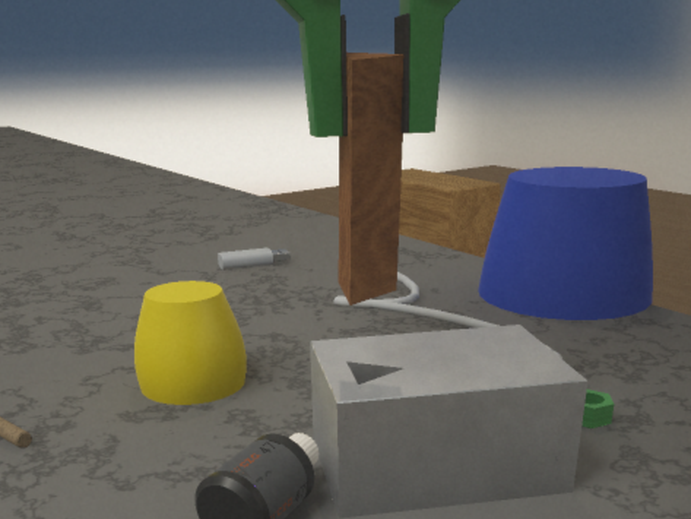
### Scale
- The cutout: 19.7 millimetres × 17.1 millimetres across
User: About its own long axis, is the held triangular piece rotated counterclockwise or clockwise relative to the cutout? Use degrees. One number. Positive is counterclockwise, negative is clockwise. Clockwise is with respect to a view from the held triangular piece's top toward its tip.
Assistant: 0

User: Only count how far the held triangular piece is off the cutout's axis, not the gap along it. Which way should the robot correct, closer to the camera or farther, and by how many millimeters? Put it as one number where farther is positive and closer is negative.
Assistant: -2.0 mm

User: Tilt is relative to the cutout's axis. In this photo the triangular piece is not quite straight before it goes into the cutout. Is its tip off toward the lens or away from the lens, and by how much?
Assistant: Away from the lens, 5°

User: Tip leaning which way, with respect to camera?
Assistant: Away from the camera.

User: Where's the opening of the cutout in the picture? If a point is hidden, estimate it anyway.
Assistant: (369, 371)

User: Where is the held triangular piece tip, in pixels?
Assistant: (361, 292)

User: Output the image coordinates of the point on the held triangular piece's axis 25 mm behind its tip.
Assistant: (363, 209)

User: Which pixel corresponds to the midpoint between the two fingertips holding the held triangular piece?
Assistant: (371, 133)

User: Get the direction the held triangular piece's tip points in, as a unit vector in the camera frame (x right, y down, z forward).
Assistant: [0.00, 0.85, 0.52]

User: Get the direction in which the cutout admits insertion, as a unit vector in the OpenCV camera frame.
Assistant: [0.02, 0.90, 0.45]

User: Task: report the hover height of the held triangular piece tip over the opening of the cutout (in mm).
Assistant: 24.7

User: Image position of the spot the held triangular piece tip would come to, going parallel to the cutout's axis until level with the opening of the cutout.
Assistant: (361, 368)
